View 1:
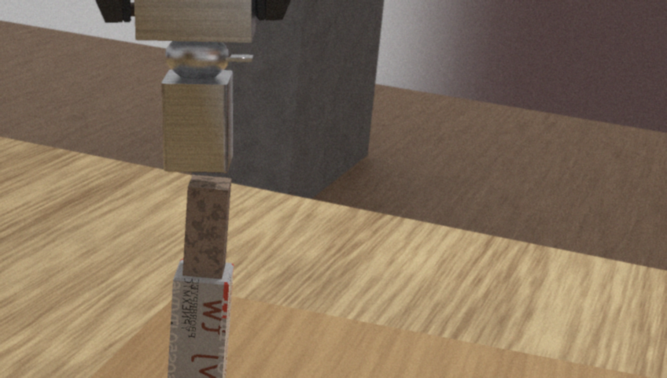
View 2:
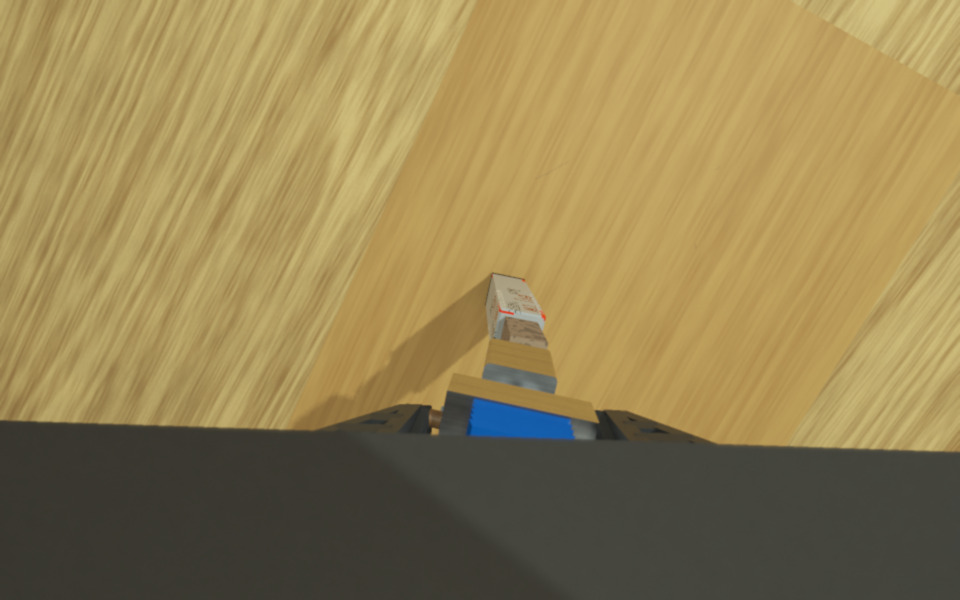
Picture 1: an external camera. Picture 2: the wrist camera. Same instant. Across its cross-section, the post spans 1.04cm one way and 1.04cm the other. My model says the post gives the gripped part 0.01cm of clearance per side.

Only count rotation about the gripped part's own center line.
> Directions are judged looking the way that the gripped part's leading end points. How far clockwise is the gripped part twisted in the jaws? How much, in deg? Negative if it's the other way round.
11
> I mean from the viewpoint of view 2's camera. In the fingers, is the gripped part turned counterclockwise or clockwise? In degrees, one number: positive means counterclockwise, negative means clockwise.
-11
